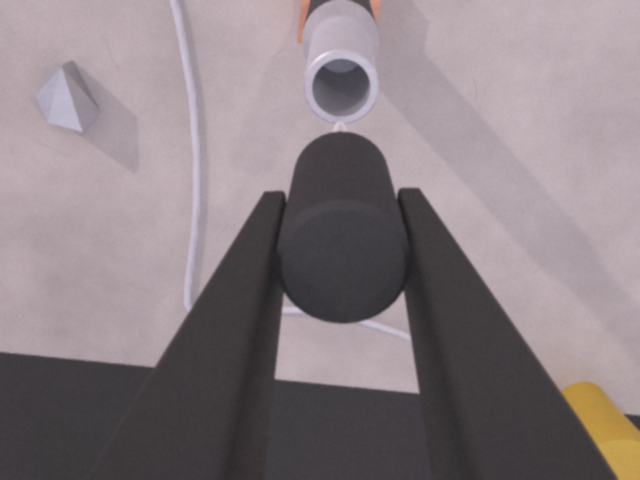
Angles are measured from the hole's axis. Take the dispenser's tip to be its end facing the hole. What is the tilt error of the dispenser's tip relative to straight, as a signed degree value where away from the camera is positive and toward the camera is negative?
+6.3°

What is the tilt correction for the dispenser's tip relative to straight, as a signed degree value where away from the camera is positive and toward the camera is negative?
-6.3°

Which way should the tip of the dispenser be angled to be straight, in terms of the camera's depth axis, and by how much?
Toward the camera, 6.3°

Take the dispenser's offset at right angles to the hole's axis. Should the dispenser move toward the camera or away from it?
toward

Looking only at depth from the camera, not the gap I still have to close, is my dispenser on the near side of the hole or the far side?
It's on the far side.
